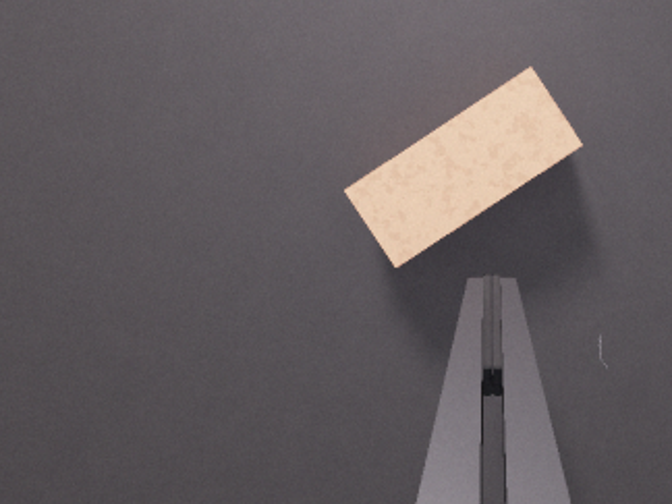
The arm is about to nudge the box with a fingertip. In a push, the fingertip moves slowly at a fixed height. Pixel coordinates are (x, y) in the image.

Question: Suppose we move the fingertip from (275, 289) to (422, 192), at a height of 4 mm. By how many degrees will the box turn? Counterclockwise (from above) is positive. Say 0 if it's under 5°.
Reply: 0
